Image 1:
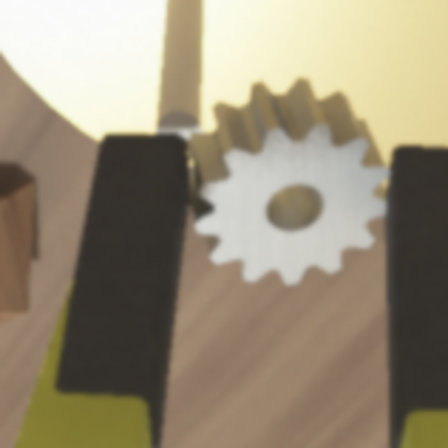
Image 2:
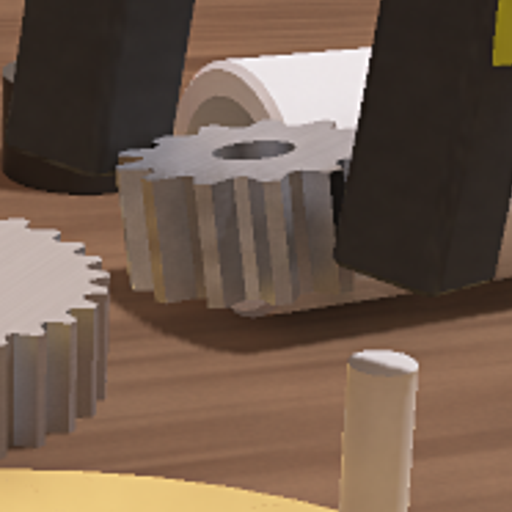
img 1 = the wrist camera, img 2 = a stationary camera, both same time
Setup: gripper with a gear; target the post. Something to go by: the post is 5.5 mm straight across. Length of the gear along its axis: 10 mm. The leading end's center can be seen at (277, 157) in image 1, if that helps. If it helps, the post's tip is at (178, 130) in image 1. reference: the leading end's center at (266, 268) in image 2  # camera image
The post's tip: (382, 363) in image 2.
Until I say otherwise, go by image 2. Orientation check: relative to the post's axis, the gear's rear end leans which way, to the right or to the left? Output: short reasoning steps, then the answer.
Leading end at (266, 268)
10 mm back along its center line: (253, 145)
If it were straight, that would be at (272, 148)
The difference has a component of 18.7 px to the left
At about 13.01 px/mm, that's 18.7 / 13.01 = 1.4 mm
Its rear end leans asin(1.4 / 10) = 8° that way, so its leading end points to the right
Answer: left
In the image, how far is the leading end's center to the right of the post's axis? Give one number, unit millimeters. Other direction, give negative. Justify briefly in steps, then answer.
Leading end at (266, 268), post at (382, 363)
Gap along the axis ≈ 5.1 mm
Pushed straight on, it lands at (263, 327)
Its miss has a component of 120.8 px to the left
Scale that way ≈ 12.71 px/mm
Offset = 120.8 / 12.71 = 9.5 mm
Answer: -9.5
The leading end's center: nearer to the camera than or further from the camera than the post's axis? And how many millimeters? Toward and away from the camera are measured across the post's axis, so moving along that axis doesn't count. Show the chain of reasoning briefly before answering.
Image 2: leading end at (266, 268), post at (382, 363)
Image 1: leading end at (277, 157), post at (178, 130)
Let g be the gap along the axis, d the offset away from image 2's camera, and s the offset to the right in image 2
s ≈ -9.5 mm
In image 2 it looks 6.9 mm out along the axis: 0.93 g + 0.37 d + 0.01 s = 6.9
In image 1 it looks 11.3 mm across the axis (right is positive): 0.58 d - 0.81 s = 11.3
Solving: g = 5.0 mm, d = 6.2 mm
Answer: further, 6.2 mm
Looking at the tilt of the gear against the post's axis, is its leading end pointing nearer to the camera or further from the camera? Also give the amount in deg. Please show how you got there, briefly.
If it were straight, the gear would be seen about 70° from end-on
It's seen about 75° from end-on
Its rear end leans 75 - 70 = 5° further from the camera, so its leading end points nearer to the camera
Answer: nearer, 5 degrees
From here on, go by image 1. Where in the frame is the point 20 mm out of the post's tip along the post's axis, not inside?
(172, 241)
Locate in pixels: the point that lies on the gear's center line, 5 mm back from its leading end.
(286, 183)
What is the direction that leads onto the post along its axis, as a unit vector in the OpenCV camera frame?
[-0.04, -0.70, 0.71]
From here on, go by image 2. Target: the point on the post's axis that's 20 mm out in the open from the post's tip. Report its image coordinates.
(398, 118)
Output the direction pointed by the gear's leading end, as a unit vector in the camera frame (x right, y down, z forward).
[0.04, 0.94, 0.35]
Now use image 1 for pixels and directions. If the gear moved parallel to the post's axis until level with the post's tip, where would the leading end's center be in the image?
(276, 131)
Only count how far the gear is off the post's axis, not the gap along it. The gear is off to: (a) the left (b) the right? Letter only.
b
